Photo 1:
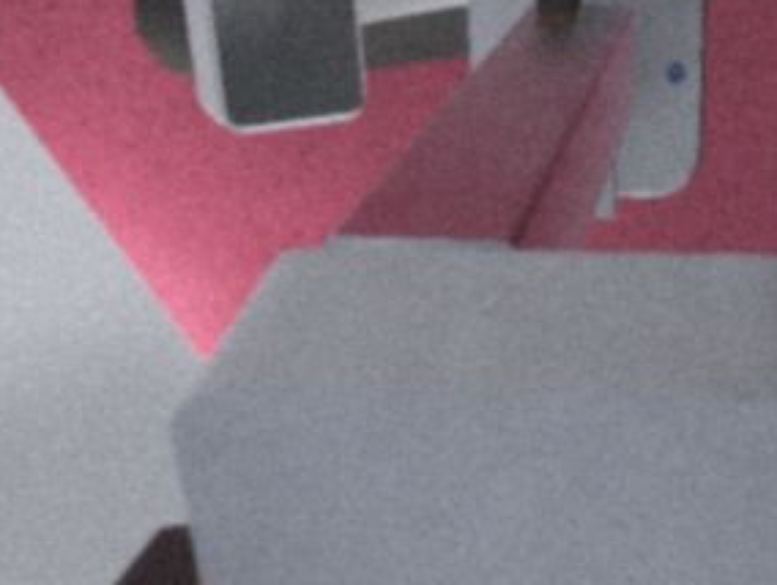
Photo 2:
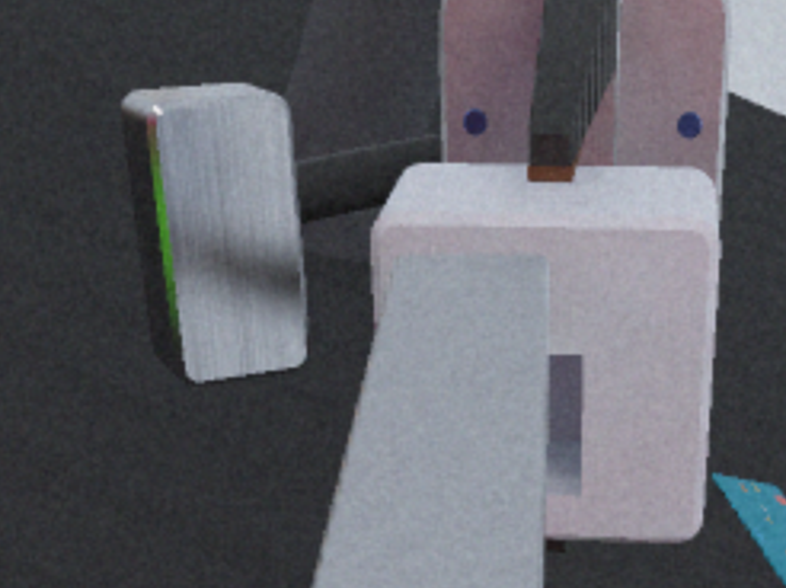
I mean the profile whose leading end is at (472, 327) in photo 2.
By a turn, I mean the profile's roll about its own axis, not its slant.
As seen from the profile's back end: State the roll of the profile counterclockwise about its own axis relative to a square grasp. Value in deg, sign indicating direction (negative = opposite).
0
